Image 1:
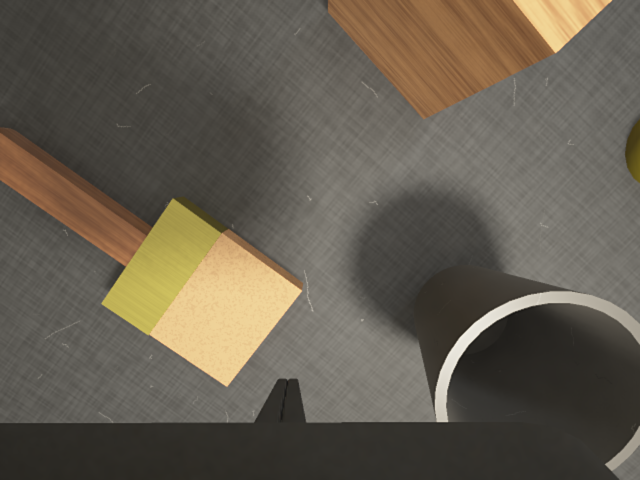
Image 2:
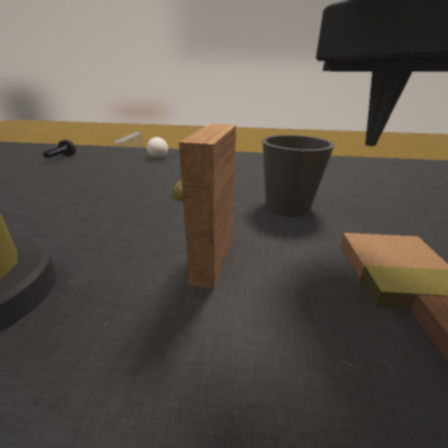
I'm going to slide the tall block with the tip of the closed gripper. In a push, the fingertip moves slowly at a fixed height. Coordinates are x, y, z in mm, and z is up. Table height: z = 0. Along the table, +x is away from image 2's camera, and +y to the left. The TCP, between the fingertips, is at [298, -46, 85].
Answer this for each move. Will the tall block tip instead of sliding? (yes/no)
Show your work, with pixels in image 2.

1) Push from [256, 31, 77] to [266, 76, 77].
Center of mass: [212, 204]
Path: [272, 174] to [198, 168]
The push is 77 mm up, and the edge of the base is 10 mm past the center of mass.
Tipping takes table friction over about 0.1, and most tables have more.
Answer: yes
